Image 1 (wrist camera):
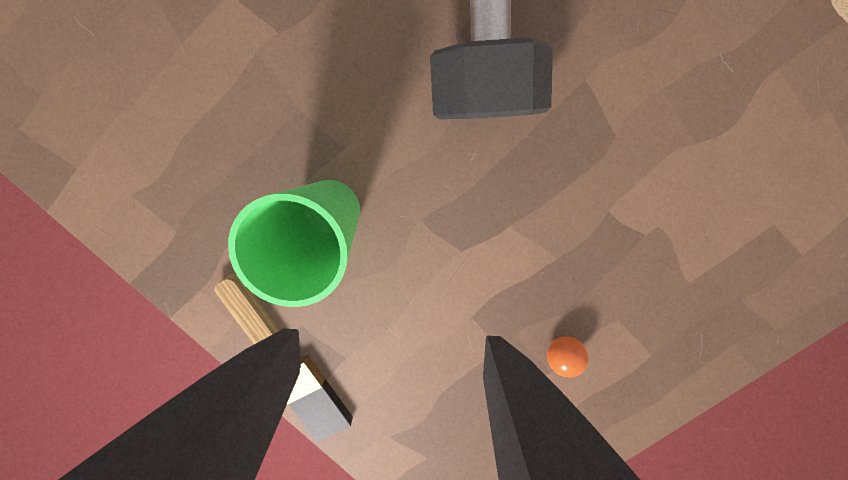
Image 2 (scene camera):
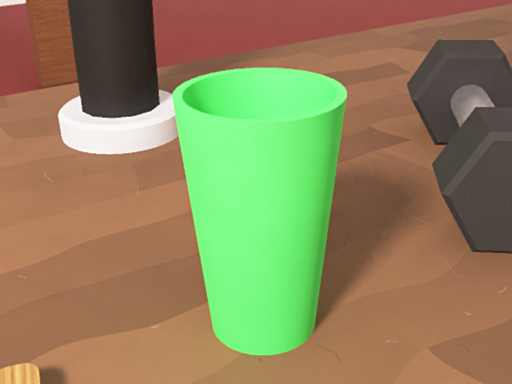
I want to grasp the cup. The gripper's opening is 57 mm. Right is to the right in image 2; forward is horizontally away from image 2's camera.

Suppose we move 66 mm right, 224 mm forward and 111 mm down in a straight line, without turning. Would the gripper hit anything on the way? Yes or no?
No
